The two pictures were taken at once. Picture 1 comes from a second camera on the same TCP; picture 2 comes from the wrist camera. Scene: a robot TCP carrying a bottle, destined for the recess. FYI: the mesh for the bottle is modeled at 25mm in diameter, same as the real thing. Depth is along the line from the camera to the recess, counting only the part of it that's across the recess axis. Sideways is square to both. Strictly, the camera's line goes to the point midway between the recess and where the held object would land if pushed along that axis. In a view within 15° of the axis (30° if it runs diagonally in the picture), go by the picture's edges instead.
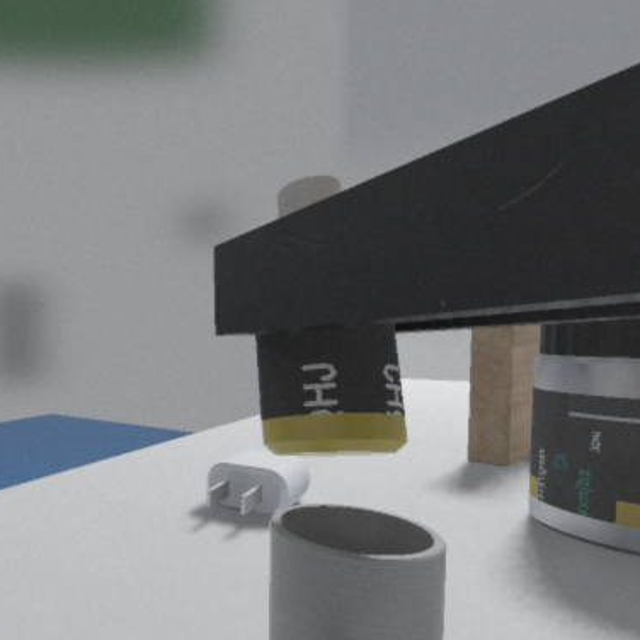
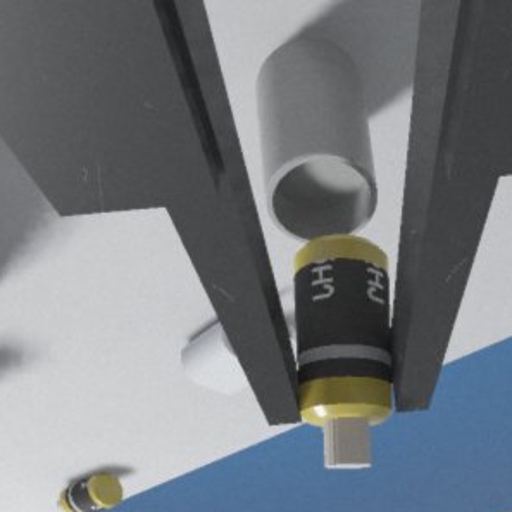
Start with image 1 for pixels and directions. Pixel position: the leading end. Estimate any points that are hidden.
[332, 454]

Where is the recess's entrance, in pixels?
[352, 527]

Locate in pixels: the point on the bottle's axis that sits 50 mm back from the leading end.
[310, 210]

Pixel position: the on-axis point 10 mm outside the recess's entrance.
[353, 475]

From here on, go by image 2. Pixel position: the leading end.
[340, 254]

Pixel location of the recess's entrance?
[322, 204]

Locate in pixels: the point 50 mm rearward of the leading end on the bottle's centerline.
[347, 449]

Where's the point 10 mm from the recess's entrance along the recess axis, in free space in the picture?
[326, 238]

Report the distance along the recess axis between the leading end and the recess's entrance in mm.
13.9 mm

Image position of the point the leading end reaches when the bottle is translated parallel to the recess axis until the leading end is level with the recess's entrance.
[335, 208]

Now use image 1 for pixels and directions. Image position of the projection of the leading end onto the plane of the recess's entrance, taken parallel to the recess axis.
[331, 526]

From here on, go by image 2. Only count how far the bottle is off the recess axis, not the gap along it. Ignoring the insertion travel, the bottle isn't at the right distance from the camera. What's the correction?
Bring it closer to the camera.

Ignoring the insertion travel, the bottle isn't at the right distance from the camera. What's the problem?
It's too far from the camera.

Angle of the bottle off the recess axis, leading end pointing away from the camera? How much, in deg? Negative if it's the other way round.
-14

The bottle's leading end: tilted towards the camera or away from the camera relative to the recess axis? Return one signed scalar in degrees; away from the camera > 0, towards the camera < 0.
-14

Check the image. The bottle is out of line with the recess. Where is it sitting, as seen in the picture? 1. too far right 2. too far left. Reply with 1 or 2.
1

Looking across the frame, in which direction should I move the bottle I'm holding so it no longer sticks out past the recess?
To the left.

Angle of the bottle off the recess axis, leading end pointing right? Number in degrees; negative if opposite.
5

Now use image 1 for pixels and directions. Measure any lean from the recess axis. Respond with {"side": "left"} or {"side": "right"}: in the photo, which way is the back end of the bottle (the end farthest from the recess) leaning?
{"side": "left"}

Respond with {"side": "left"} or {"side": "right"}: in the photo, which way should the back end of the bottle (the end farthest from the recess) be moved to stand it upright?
{"side": "right"}
